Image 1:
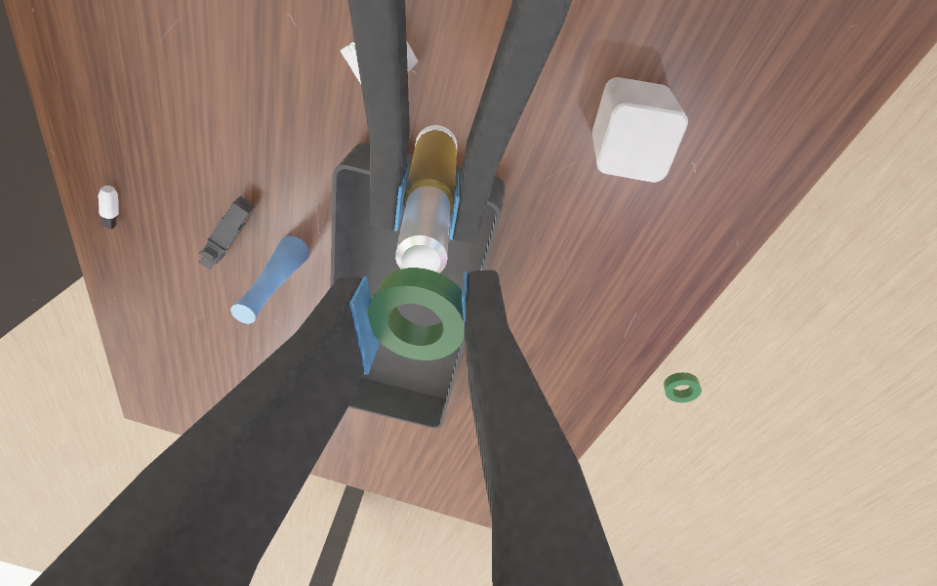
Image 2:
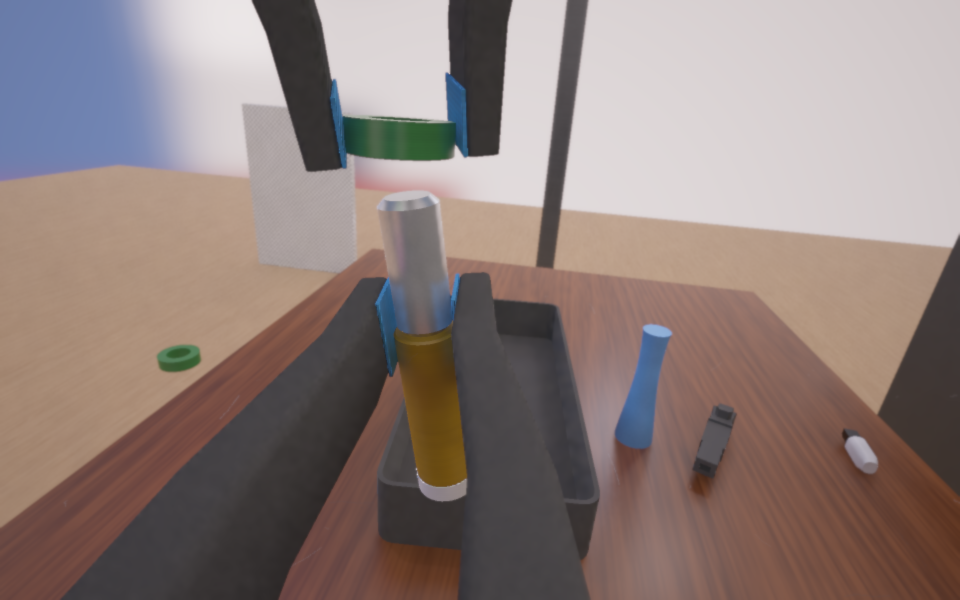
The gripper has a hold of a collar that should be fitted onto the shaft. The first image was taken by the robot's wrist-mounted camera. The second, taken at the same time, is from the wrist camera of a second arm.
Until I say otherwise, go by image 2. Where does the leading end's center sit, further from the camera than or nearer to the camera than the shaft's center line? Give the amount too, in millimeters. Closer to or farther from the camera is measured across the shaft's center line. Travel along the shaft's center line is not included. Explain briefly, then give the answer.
Image 2: leading end at (400, 154), shaft at (407, 195)
Image 1: leading end at (422, 305), shaft at (421, 261)
Let g be the gap along the axis, d the offset away from image 2's camera, and s the offset to the right in image 2
s ≈ -0.2 mm
In image 2 it looks 10.7 mm out along the axis: 0.98 g + 0.19 d = 10.7
In image 1 it looks 13.2 mm out along the axis: 0.57 g + 0.81 d + 0.16 s = 13.2
Solving: g = 9.0 mm, d = 10.0 mm
Answer: further, 10.0 mm

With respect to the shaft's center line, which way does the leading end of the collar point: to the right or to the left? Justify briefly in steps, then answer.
Leading end at (400, 154)
10 mm back along its center line: (400, 114)
If it were straight, that would be at (394, 114)
The difference has a component of 5.9 px to the right
At about 3.93 px/mm, that's 5.9 / 3.93 = 1.5 mm
Its back end leans asin(1.5 / 10) = 9° that way, so its leading end points to the left
Answer: left

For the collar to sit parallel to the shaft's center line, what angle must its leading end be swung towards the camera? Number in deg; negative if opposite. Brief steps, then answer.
If it were straight, the collar would be seen about 84° from end-on
It's seen about 84° from end-on
Its back end leans 84 - 84 = 0°
Answer: 0
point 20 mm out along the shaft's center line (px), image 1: (415, 303)
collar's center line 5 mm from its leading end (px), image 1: (418, 316)
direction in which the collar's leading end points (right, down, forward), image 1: [0.15, -0.62, 0.77]
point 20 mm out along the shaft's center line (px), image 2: (395, 111)
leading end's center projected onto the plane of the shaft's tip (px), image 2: (405, 188)
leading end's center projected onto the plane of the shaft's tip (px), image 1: (424, 287)

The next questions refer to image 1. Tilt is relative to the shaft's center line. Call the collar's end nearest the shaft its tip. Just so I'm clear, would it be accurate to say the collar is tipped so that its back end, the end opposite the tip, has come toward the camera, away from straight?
No
